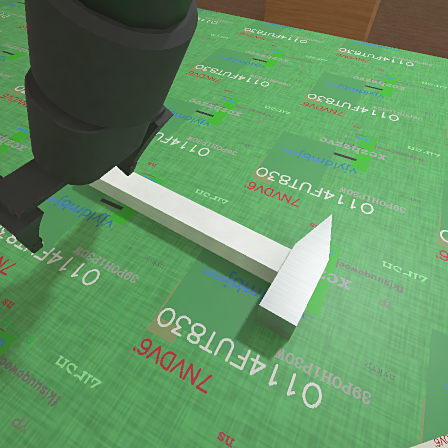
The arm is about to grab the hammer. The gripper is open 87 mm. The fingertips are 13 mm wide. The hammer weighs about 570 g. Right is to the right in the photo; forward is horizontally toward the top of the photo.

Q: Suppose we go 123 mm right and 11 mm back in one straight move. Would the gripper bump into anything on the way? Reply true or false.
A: false
